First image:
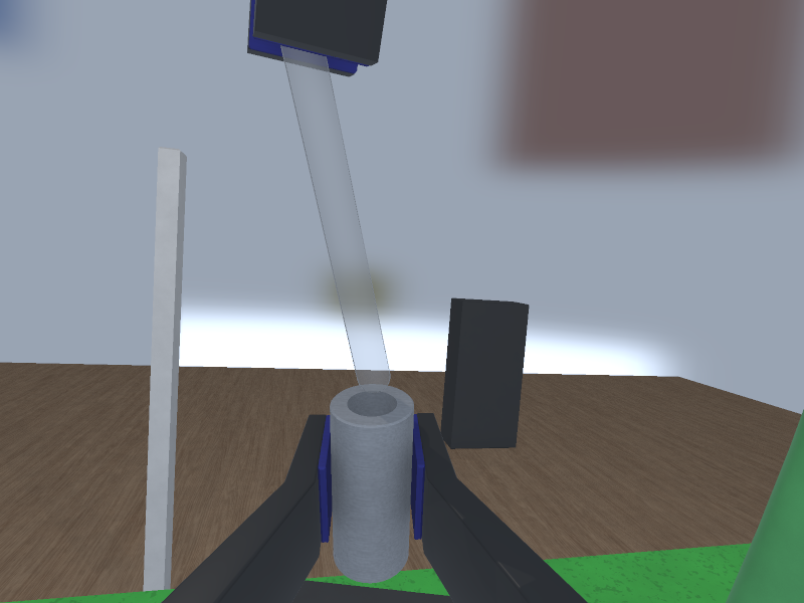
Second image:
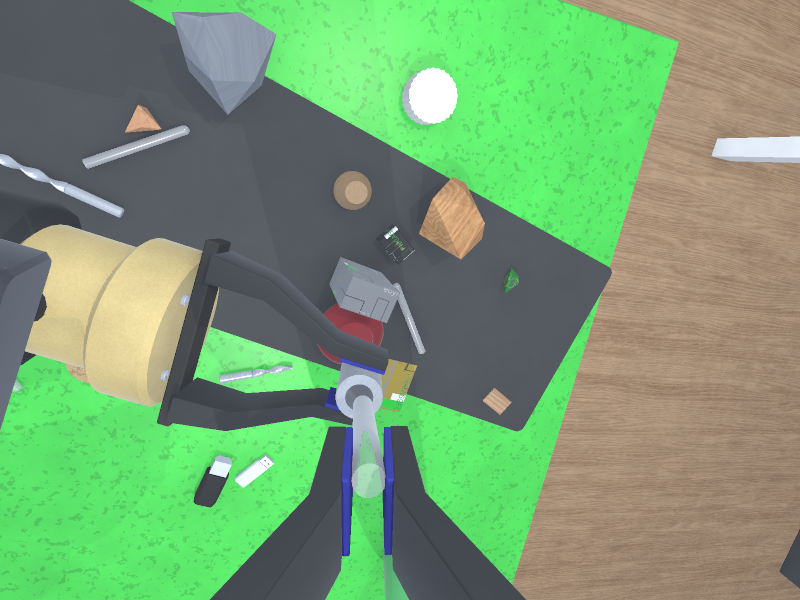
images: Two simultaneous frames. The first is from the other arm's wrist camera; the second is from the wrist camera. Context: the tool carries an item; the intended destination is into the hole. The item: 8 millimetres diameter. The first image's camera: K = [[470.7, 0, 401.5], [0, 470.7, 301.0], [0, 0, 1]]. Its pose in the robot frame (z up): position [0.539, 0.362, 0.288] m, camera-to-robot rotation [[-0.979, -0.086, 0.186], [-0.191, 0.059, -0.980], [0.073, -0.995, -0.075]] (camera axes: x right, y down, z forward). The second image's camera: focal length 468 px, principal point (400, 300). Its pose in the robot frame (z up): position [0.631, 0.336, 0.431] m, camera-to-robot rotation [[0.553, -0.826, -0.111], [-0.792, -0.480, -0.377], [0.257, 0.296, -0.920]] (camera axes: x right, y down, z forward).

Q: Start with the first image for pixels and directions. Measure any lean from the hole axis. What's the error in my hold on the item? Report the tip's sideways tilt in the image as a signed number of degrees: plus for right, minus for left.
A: 11°

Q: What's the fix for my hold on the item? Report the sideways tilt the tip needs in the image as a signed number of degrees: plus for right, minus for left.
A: -11°

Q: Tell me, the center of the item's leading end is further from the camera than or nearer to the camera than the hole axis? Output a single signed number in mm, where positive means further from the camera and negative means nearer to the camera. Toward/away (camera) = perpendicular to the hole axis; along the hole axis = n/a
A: +1.9

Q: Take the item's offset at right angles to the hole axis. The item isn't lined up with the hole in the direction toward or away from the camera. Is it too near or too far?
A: Too far

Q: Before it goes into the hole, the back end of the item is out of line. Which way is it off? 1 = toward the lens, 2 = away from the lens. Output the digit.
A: 1

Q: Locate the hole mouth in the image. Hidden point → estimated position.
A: (372, 403)

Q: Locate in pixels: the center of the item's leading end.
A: (376, 390)

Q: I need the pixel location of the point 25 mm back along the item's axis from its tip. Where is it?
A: (356, 294)

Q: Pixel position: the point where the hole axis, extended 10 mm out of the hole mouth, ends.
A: (372, 365)

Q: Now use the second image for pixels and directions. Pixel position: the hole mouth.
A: (359, 397)

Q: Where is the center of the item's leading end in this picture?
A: (362, 403)

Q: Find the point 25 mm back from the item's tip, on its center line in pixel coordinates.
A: (363, 416)

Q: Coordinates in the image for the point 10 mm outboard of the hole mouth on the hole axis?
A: (358, 407)

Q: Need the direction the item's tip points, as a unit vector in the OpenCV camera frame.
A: [-0.10, 0.02, 1.00]

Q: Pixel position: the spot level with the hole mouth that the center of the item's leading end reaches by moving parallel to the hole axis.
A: (362, 401)

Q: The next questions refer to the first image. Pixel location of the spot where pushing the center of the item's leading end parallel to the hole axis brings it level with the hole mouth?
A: (376, 399)
